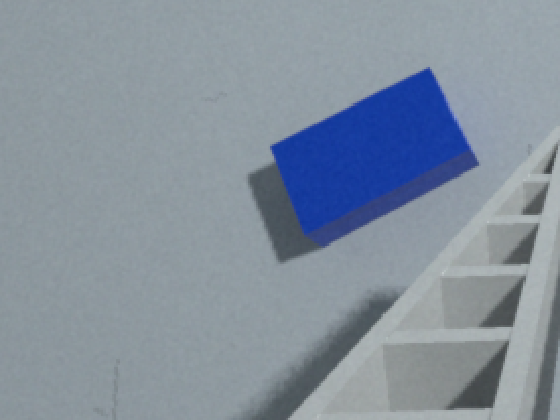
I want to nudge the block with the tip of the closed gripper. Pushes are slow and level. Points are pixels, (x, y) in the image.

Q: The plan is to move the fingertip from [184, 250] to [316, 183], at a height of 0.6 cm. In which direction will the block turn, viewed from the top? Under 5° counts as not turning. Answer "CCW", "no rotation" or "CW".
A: no rotation
